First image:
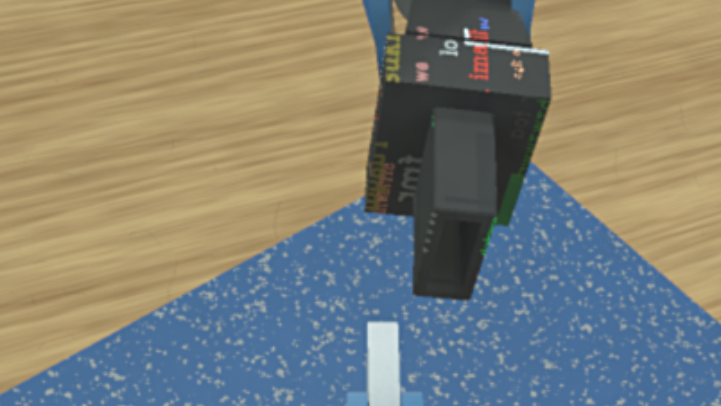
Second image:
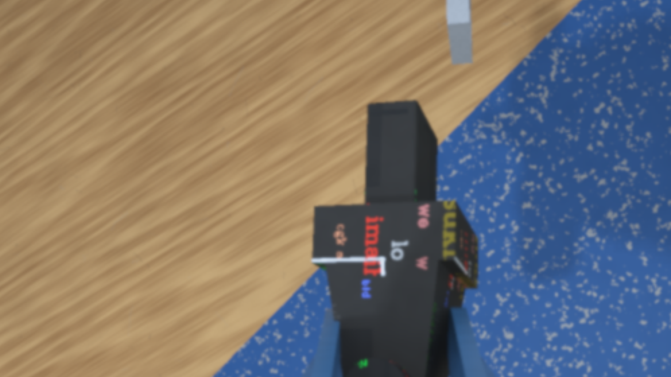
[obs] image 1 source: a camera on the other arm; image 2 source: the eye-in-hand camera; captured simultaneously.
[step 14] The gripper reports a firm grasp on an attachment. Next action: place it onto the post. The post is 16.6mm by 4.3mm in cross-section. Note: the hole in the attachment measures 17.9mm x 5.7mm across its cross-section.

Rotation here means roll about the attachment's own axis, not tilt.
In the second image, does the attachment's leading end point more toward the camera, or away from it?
Away

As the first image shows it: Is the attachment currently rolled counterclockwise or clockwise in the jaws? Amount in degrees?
13.4° clockwise

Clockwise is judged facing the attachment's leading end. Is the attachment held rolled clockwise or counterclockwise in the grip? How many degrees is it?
13.4° clockwise
